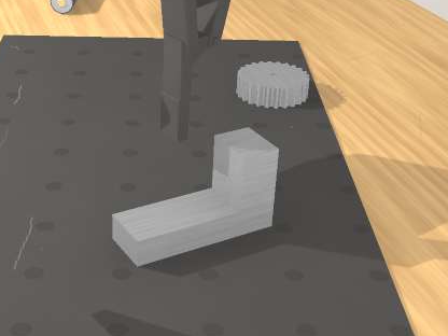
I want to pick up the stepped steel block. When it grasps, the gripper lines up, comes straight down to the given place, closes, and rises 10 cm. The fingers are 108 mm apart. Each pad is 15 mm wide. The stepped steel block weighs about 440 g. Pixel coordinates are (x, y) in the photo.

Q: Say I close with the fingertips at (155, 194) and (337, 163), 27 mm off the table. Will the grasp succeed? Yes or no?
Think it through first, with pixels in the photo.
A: Way in: clear.
The fingers overlap it by 21 mm from their tips.
Width at the pads: 23 mm
Once gripped, the pads press on it head-on.
Weight: about 440 g
Center of mass: (212, 201), 20 mm horizontally from the middle of where it's gripped
The pads can hold that.
Answer: Yes
